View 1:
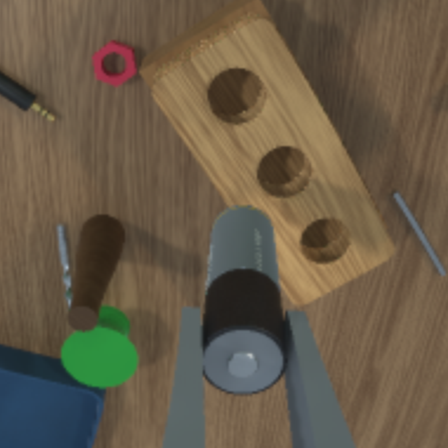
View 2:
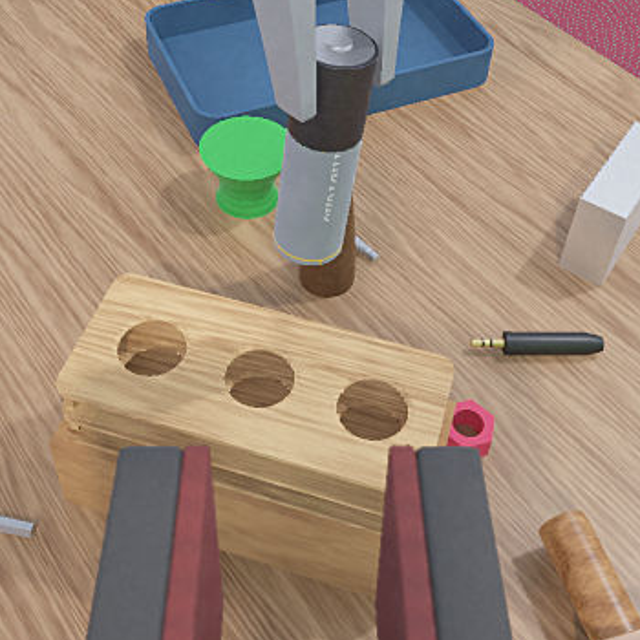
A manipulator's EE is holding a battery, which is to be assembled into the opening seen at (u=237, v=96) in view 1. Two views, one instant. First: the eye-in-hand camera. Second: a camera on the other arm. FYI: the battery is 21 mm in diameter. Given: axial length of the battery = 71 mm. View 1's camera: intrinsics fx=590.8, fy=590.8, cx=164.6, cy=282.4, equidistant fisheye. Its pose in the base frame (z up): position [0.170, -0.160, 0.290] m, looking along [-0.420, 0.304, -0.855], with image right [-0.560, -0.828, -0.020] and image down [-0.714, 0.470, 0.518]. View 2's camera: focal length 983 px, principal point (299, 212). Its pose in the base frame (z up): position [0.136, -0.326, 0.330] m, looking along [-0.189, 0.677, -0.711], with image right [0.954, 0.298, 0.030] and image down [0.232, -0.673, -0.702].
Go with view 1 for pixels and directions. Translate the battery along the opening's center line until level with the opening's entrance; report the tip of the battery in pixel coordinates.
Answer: (231, 182)
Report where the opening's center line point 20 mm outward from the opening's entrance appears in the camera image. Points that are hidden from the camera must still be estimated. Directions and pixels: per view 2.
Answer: (378, 370)
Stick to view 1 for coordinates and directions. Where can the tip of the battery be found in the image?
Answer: (242, 232)
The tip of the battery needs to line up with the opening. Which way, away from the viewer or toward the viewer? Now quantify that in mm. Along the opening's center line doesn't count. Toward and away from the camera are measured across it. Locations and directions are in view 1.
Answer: 33.9 mm toward
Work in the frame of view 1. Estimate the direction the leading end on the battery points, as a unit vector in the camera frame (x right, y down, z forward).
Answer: [0.11, -0.51, 0.85]
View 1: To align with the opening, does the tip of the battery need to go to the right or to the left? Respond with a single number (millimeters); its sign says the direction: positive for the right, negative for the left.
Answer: 11.6
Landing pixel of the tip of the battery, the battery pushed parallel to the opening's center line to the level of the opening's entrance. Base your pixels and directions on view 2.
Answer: (302, 334)
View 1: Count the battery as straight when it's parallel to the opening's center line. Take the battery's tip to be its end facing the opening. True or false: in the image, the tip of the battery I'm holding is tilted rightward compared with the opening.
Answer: True
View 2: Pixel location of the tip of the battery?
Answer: (307, 241)
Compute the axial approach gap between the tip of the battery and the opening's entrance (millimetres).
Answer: 45.7
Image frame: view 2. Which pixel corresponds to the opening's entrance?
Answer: (372, 407)
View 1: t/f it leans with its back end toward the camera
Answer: true
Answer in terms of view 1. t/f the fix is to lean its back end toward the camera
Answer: false
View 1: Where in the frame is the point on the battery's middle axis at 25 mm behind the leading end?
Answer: (243, 269)
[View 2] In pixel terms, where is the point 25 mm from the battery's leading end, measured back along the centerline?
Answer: (317, 178)
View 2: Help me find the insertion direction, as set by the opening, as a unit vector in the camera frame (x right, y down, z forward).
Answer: [-0.03, 0.70, 0.71]
